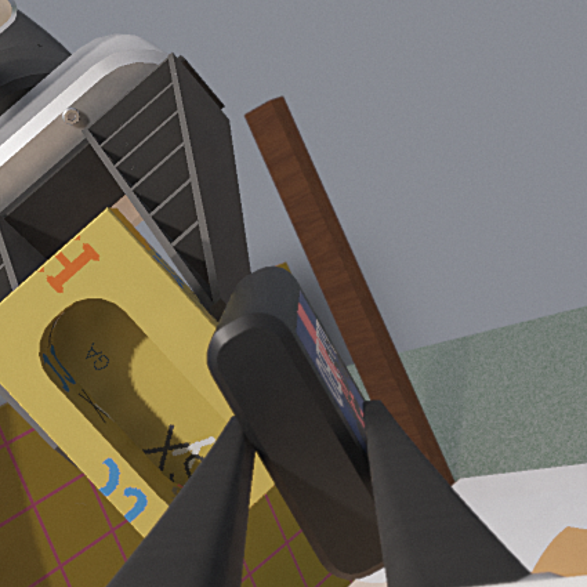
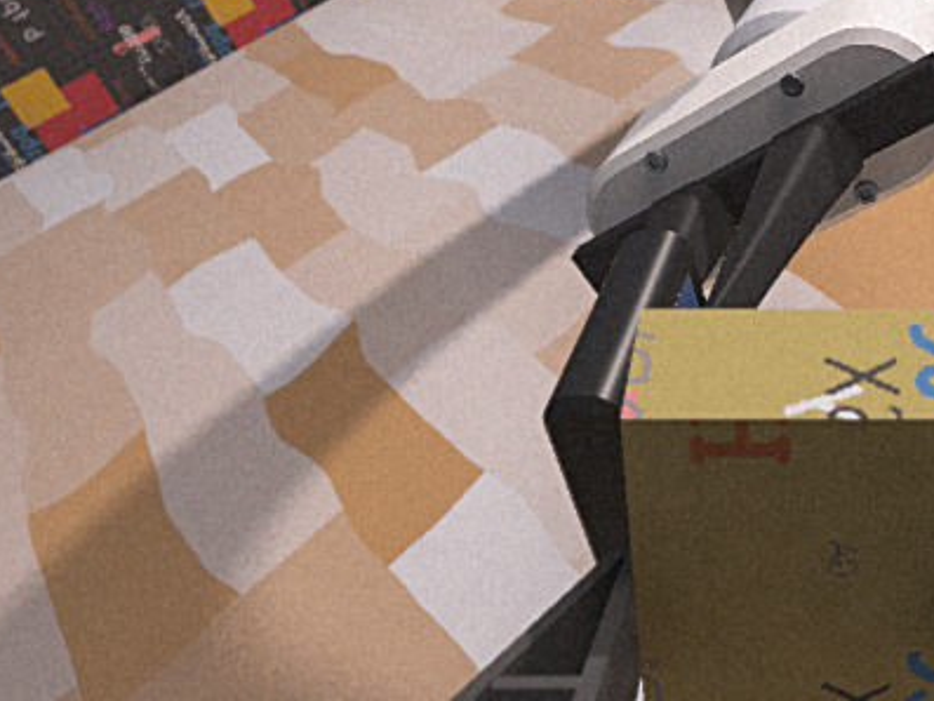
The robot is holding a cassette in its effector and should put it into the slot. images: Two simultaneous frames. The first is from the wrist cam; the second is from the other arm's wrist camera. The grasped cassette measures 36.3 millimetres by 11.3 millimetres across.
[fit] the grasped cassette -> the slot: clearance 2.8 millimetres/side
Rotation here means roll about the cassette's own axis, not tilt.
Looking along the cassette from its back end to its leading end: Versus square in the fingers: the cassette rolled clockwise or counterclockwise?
counterclockwise

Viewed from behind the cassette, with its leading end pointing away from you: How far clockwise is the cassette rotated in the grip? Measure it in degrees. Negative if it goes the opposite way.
-23.0

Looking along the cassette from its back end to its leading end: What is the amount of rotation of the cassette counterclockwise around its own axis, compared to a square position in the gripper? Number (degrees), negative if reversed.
23.0
